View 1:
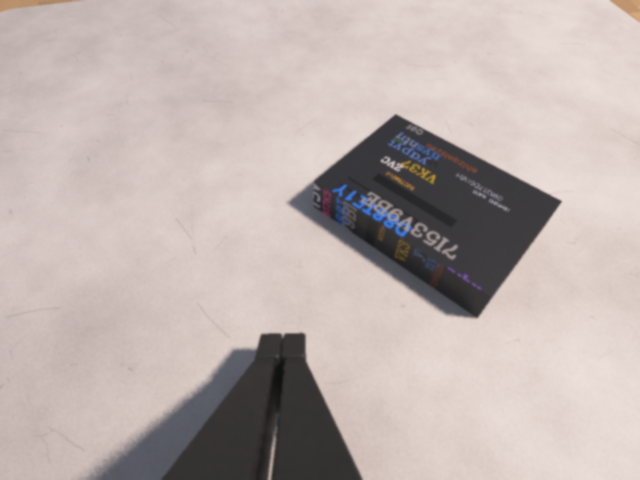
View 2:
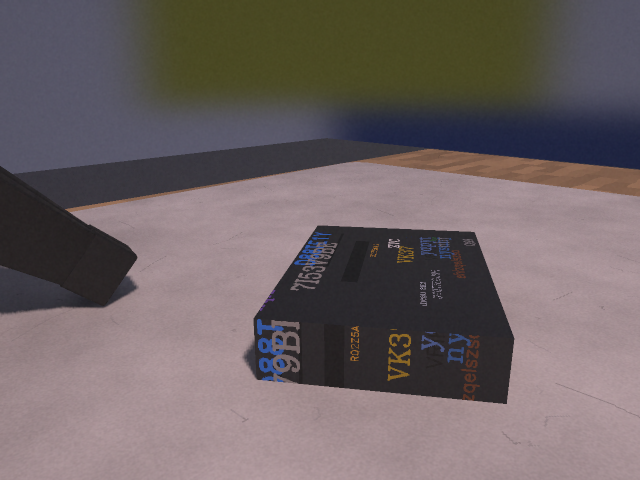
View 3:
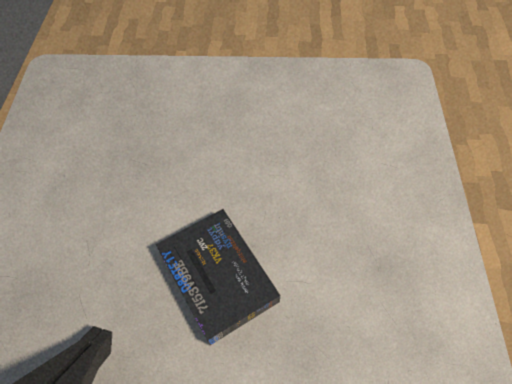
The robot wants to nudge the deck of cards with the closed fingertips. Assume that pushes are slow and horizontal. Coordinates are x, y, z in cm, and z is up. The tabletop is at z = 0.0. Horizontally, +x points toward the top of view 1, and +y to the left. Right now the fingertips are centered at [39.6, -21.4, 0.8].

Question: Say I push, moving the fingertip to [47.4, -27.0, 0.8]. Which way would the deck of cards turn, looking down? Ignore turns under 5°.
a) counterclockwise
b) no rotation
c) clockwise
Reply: c

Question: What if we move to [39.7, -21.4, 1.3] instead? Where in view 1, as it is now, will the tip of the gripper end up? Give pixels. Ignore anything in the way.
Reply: [283, 349]

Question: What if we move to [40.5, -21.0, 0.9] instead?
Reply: [275, 331]

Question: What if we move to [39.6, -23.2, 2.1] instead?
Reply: [339, 344]
